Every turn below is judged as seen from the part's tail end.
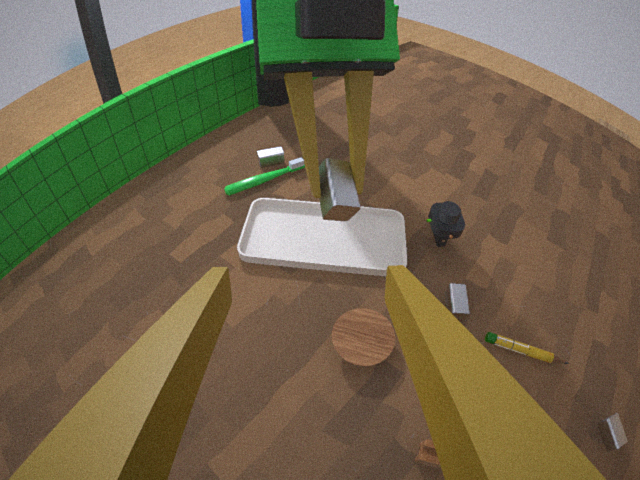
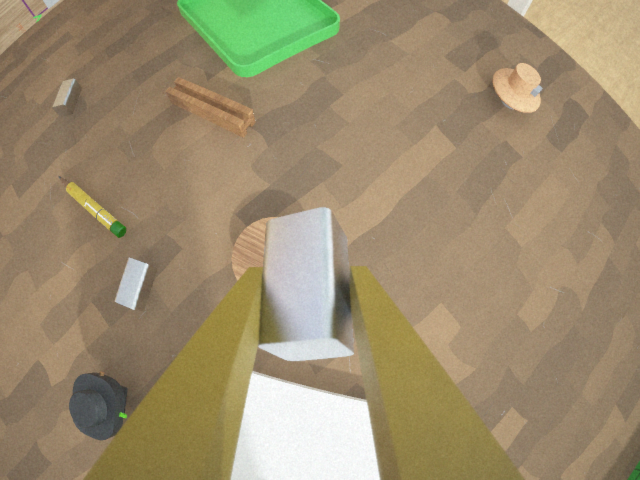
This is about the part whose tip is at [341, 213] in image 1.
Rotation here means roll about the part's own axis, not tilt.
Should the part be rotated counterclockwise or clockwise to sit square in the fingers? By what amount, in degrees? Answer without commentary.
Clockwise, 21°
